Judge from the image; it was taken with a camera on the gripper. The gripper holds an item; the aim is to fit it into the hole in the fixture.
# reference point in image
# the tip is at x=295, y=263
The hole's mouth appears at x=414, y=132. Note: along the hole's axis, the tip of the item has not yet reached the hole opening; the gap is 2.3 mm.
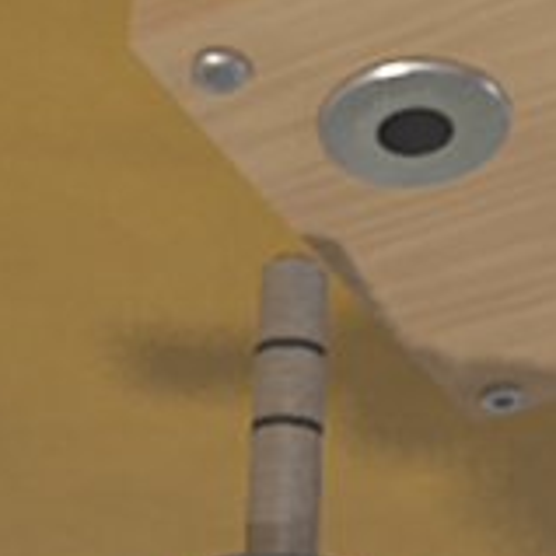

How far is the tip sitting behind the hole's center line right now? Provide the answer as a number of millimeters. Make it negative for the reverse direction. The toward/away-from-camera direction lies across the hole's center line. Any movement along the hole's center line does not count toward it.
15.9
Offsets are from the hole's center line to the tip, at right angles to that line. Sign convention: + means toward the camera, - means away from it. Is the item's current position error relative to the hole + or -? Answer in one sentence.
The error is -.
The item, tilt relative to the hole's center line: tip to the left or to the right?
Right
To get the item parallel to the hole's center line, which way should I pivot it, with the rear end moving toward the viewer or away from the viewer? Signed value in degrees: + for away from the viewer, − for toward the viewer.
-7
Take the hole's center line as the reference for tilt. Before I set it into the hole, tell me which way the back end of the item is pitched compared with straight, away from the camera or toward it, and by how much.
Away from the camera by 7°
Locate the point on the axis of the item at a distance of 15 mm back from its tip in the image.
x=288, y=411
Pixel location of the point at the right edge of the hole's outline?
x=454, y=129
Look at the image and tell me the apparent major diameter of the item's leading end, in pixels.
47
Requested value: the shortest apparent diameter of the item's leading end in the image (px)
21
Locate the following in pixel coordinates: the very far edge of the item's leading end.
x=296, y=274
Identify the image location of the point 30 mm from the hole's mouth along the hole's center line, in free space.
x=442, y=440
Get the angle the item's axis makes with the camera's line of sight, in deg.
63
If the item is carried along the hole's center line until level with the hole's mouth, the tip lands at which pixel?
x=294, y=243
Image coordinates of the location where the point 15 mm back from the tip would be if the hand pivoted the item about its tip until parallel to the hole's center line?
x=297, y=402
